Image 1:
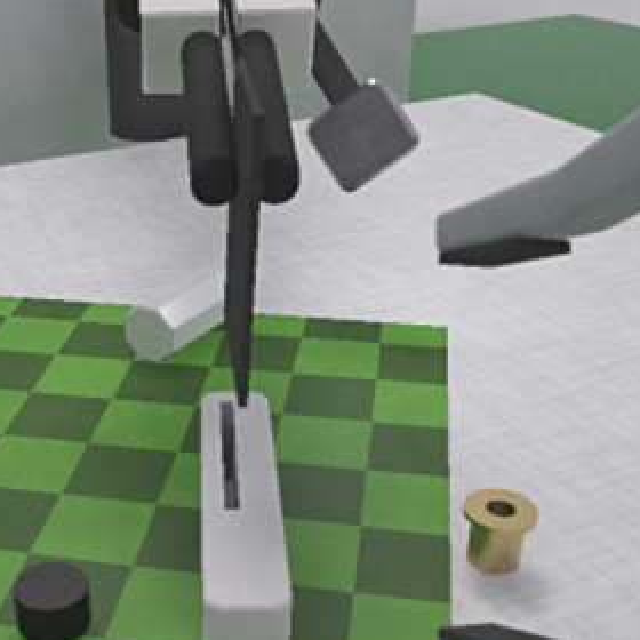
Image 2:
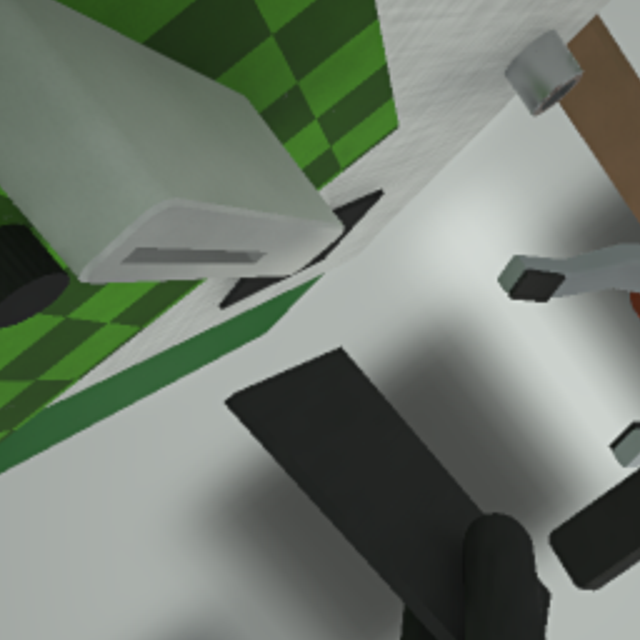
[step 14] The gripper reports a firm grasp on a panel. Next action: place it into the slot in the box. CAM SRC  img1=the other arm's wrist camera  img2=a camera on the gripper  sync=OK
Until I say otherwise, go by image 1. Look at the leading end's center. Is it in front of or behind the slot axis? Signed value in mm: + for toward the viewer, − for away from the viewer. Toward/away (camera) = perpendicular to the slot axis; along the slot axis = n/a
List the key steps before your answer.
Image 1: leading end at (234, 356), slot at (229, 451)
Image 2: leading end at (291, 369), slot at (206, 257)
Let g be the gap along the axis, d the offset away from image 1's camera, and s the offset to the right in image 1
s ≈ 1.3 mm
In image 1 it looks 25.2 mm out along the axis: 0.85 g + 0.53 d = 25.2
In image 2 it looks 23.1 mm out along the axis: 0.97 g - 0.23 d - 0.07 s = 23.1
Solving: g = 25.5 mm, d = 6.7 mm
Answer: -6.7

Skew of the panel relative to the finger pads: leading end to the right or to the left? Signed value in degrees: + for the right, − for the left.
-2

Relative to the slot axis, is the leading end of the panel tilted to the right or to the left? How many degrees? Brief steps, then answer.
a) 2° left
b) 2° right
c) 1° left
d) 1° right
Leading end at (234, 356)
50 mm back along its center line: (244, 175)
If it were straight, that would be at (236, 174)
The difference has a component of 8.0 px to the right
At about 4.1 px/mm, that's 8.0 / 4.1 = 2.0 mm
Its back end leans asin(2.0 / 50) = 2° that way, so its leading end points to the left
Answer: a

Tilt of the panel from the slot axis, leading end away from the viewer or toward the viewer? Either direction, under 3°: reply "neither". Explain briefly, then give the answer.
If it were straight, the panel would be seen about 63° from end-on
It's seen about 63° from end-on
Its back end leans 63 - 63 = 0°
Answer: neither
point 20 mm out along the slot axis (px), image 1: (229, 387)
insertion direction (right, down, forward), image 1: [0.03, 0.87, 0.50]
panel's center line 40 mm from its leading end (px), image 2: (434, 533)
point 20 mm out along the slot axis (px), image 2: (278, 346)
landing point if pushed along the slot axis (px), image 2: (196, 251)
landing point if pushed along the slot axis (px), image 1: (233, 438)
